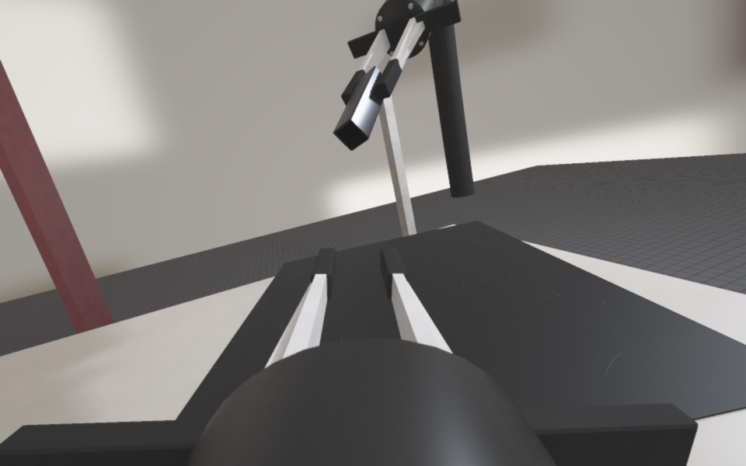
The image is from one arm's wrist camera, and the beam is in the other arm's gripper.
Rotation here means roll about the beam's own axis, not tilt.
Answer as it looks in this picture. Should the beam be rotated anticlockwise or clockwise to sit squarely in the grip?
Clockwise
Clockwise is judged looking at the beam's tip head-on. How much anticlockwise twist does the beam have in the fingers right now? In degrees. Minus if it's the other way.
+20
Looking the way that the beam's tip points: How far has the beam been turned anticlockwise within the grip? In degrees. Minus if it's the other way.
-20
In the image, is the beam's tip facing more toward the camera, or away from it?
Toward
